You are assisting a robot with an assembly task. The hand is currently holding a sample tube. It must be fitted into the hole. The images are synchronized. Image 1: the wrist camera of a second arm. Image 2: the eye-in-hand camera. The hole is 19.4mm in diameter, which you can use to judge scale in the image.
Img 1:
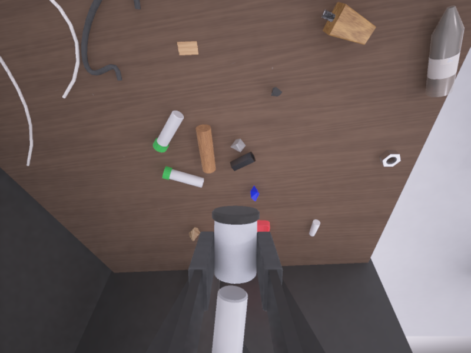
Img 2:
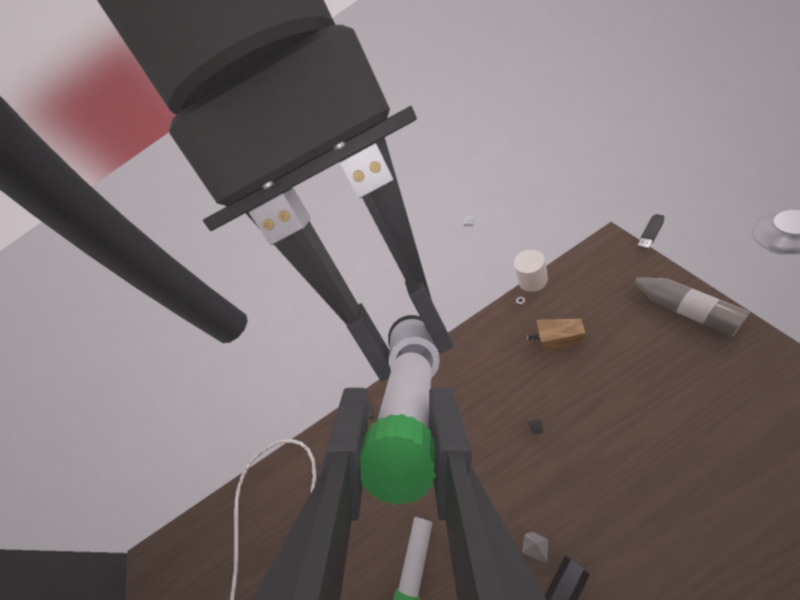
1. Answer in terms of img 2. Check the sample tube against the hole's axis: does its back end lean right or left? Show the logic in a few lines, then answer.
Tip at [411, 370]
50 mm back along its center line: [402, 426]
If it were straight, that would be at [416, 426]
The difference has a component of 13.7 px left
At about 2.8 px/mm, that's 13.7 / 2.8 = 4.9 mm
Its back end leans asin(4.9 / 50) = 6° that way, so its tip points right
=> left
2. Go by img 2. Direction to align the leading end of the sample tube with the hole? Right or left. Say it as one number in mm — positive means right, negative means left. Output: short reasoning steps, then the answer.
Tip at [411, 370], hole at [414, 361]
Gap along the axis ≈ 12.0 mm
Pushed straight in, it lands at [410, 360]
Its miss has a component of 3.4 px left
Scale that way ≈ 1.95 px/mm
Offset = 3.4 / 1.95 = 1.7 mm
=> +1.7
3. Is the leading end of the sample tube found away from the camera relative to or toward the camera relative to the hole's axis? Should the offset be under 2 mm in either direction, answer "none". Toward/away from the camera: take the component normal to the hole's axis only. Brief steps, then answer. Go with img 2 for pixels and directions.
Img 2: tip at [411, 370], hole at [414, 361]
Img 1: tip at [232, 292], hole at [235, 272]
Let g be the gap along the axis, d the offset away from img 2's camera, and s the offset to the right in img 2
s ≈ -1.7 mm
In img 2 it looks 3.9 mm out along the axis: 0.38 g + 0.93 d + 0.01 s = 3.9
In img 1 it looks 11.3 mm out along the axis: 0.9 g - 0.41 d - 0.16 s = 11.3
Solving: g = 11.9 mm, d = -0.7 mm
=> none
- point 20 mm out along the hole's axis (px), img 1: [235, 303]
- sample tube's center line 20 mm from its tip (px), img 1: [229, 324]
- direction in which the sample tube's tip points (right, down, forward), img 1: [0.10, -1.00, -0.01]
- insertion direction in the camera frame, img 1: [0.01, -1.00, -0.06]
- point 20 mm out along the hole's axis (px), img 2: [416, 377]
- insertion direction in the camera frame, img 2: [-0.01, -0.22, 0.97]
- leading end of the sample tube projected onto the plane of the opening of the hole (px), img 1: [233, 273]
